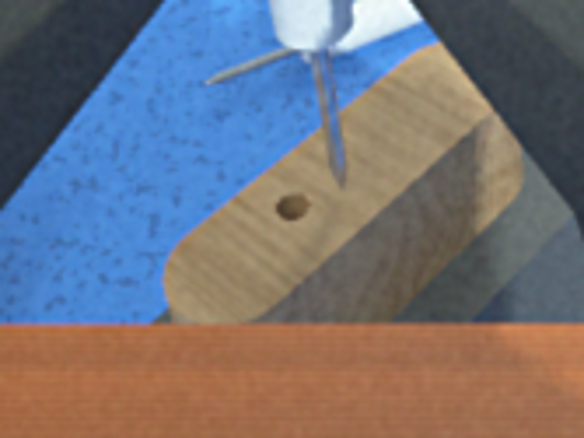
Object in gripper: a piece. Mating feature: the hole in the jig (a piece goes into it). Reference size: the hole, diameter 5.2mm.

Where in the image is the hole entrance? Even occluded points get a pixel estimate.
[292, 205]
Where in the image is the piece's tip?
[342, 189]
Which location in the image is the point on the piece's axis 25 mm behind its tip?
[318, 48]
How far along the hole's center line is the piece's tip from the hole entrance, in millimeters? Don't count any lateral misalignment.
1.1 mm
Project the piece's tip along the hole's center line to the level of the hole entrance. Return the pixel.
[343, 195]
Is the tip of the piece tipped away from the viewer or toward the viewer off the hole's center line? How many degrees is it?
Toward, 1 degree
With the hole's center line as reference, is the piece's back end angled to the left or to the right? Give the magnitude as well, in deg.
0 degrees
